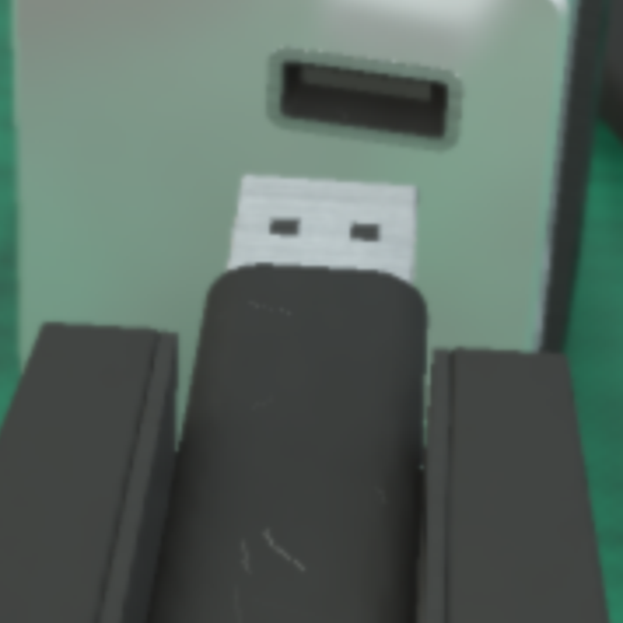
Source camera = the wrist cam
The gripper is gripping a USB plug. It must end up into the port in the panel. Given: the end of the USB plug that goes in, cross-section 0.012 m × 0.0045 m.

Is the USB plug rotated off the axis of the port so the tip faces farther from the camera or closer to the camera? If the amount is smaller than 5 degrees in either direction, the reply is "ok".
ok

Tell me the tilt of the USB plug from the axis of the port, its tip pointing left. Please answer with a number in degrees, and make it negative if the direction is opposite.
8.2

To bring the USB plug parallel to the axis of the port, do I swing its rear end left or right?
left

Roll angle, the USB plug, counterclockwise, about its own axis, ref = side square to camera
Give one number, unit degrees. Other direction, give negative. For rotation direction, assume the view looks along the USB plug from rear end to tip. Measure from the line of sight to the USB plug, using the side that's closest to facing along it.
2.7

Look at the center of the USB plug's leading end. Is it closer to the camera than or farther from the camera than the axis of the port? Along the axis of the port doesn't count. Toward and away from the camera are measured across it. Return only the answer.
farther

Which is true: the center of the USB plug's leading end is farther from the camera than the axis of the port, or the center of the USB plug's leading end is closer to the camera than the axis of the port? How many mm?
1.0 mm farther
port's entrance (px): [363, 99]
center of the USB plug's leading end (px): [329, 205]
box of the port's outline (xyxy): [279, 59, 449, 139]
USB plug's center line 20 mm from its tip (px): [307, 404]
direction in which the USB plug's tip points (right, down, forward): [0.00, -0.47, 0.88]
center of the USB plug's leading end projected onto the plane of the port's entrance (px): [363, 111]
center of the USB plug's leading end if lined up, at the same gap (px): [329, 192]
